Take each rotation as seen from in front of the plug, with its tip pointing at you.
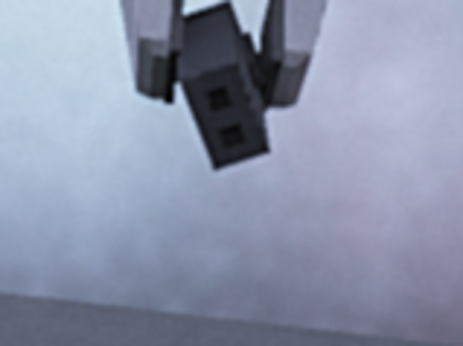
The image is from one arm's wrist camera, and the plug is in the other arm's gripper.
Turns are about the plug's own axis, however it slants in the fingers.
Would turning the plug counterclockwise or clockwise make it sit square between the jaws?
clockwise
